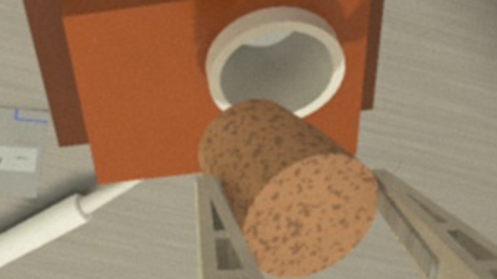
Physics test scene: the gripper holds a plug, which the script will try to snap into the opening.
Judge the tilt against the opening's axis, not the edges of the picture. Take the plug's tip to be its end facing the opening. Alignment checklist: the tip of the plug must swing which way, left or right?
right
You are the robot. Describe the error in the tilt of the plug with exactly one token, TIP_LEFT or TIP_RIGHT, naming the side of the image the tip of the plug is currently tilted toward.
TIP_LEFT
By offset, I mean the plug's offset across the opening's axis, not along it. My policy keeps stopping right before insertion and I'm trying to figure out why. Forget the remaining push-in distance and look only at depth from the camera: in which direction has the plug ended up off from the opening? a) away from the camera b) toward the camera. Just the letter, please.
b
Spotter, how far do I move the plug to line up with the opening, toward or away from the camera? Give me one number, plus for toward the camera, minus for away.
-4 mm
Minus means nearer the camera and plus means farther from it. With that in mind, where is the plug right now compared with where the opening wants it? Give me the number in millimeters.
-4 mm
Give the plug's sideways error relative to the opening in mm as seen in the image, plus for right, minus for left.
-11 mm
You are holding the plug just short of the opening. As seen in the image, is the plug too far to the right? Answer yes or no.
No
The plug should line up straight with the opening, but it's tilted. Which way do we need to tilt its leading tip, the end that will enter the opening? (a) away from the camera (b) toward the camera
b
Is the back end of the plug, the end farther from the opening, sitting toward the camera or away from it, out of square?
Toward the camera
